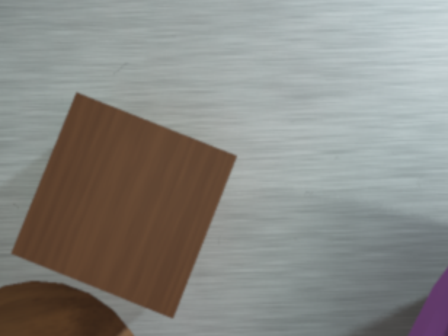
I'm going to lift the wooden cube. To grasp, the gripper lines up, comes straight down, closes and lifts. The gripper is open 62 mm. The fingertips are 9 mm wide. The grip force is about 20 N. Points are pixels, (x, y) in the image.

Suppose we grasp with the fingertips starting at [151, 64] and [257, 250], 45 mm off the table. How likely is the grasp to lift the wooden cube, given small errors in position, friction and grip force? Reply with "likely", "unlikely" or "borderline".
unlikely
